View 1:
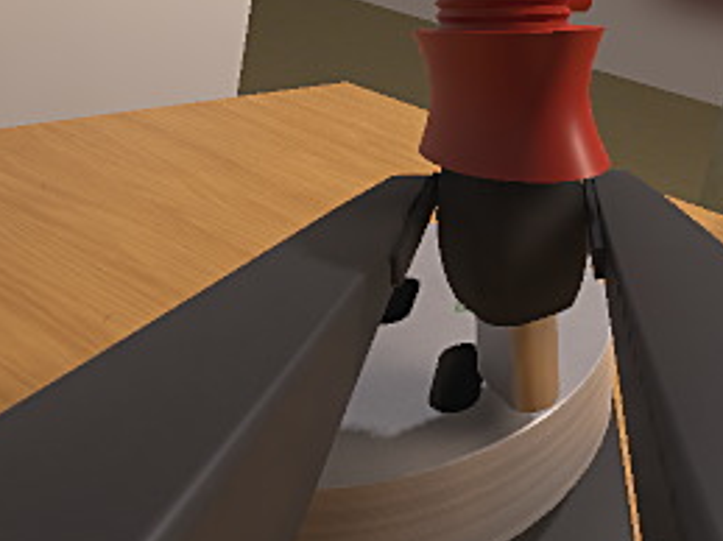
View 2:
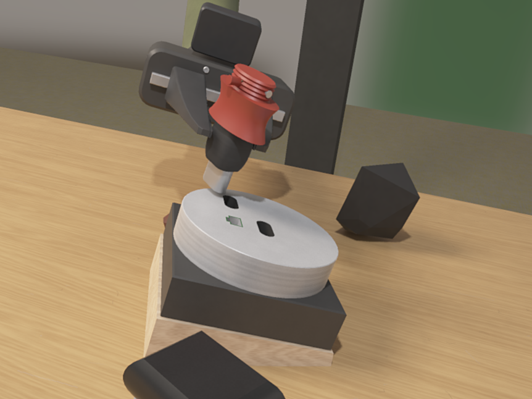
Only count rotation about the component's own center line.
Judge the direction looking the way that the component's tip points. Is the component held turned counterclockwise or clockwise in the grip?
Counterclockwise
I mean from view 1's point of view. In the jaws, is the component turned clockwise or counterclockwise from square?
Counterclockwise
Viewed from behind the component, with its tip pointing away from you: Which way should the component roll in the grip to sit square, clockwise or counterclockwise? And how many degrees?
Clockwise, 30°
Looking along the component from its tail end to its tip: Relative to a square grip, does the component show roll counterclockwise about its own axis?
Yes
